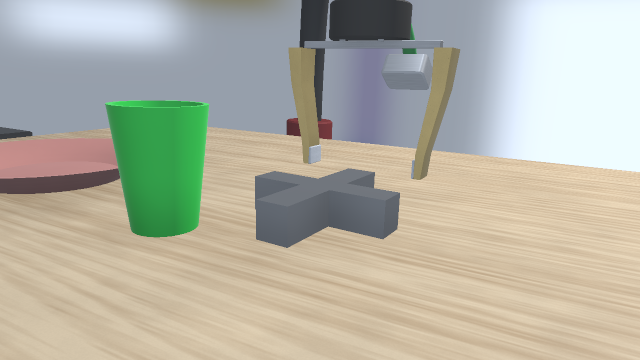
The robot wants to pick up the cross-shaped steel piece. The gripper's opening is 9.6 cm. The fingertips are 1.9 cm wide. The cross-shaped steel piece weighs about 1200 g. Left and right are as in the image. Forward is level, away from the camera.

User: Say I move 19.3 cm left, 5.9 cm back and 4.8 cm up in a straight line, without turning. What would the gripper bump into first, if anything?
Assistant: The cup
